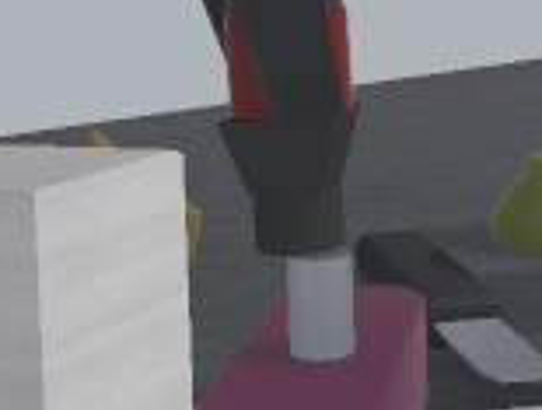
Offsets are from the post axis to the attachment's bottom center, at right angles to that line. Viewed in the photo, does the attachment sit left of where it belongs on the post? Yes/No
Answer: Yes
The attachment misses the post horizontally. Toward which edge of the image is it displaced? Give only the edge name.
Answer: left
